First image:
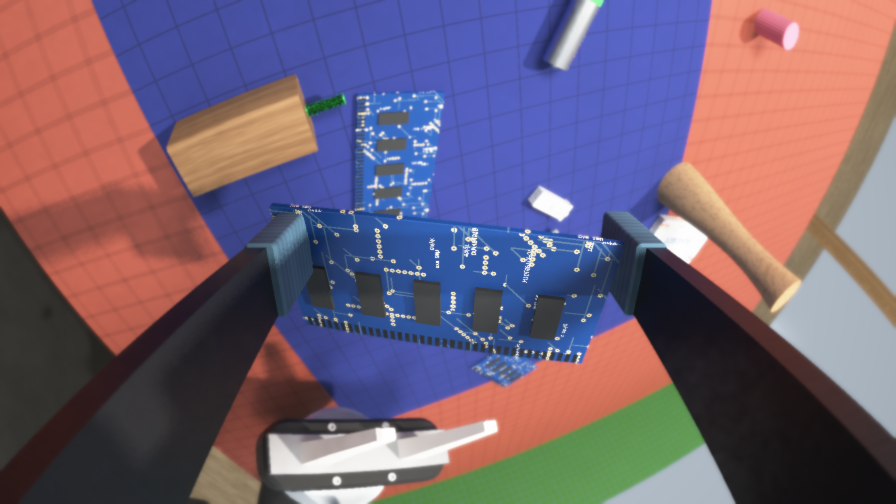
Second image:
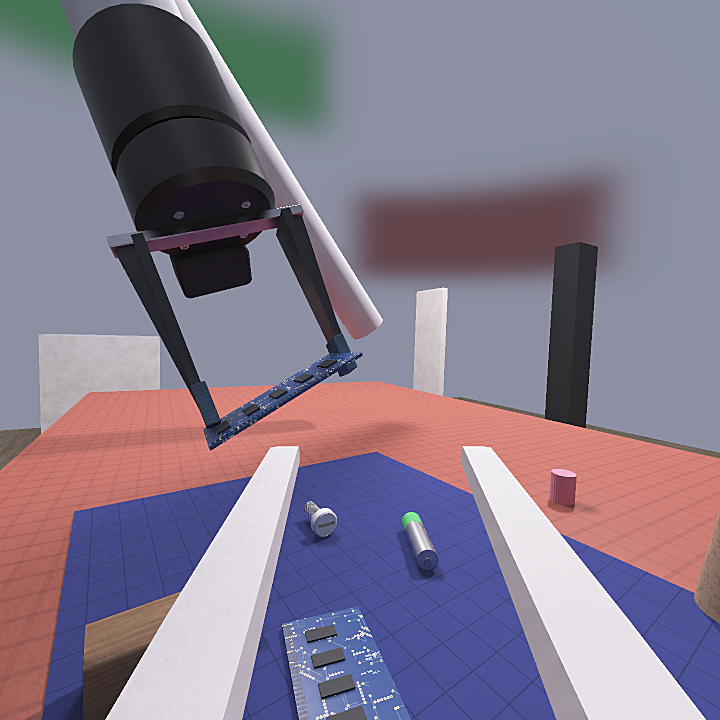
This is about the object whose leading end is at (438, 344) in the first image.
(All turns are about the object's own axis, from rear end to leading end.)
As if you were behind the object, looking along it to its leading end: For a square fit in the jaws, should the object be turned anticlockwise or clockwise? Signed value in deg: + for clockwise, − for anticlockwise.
-10
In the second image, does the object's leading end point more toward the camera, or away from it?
toward
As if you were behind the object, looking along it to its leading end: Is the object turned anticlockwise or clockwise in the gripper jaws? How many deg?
10 degrees clockwise
